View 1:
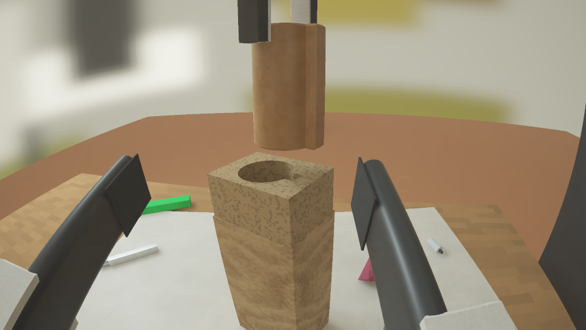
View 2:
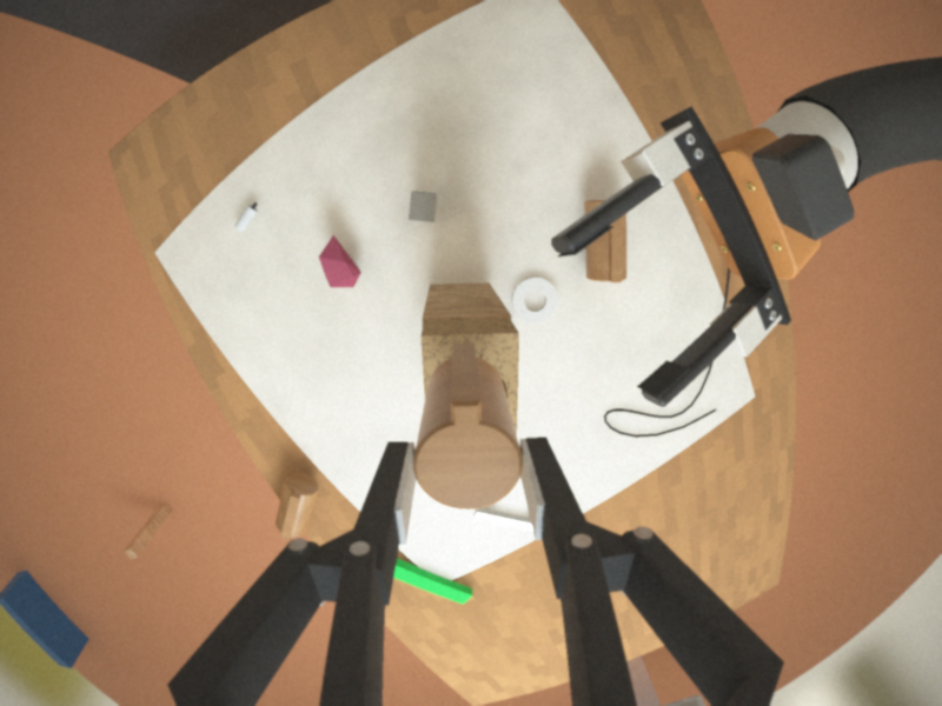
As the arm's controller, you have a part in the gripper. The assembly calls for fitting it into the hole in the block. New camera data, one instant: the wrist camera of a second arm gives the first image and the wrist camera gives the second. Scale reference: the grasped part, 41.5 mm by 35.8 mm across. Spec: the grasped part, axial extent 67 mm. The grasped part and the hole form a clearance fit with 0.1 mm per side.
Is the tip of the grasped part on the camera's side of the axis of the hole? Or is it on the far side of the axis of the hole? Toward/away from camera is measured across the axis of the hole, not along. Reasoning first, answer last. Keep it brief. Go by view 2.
View 2: leading end at [465, 391], hole at [473, 397]
View 1: leading end at [284, 142], hole at [266, 170]
Let g be the gap along the axis, d the offset away from view 2's camera, and s the offset to the right in view 2
s ≈ -3.5 mm
In view 2 it looks -3.5 mm out along the axis: 0.42 g + 0.91 d + 0.02 s = -3.5
In view 1 it looks 15.6 mm out along the axis: 0.93 g + 0.22 d - 0.3 s = 15.6
Solving: g = 18.6 mm, d = -12.3 mm
Answer: camera's side
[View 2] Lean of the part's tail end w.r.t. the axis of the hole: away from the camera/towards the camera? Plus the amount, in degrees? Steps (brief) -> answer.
If it were straight, the part would be seen about 24° from end-on
It's seen about 22° from end-on
Its tail end leans 24 - 22 = 2° towards the camera, so its leading end points away from the camera
Answer: 2° towards
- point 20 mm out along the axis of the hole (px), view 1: [263, 139]
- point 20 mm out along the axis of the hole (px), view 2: [476, 414]
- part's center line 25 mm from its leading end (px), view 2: [466, 414]
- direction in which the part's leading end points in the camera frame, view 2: [-0.02, -0.29, 0.96]
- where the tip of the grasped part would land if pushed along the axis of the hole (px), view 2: [463, 376]
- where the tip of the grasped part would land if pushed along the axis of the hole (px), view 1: [286, 171]
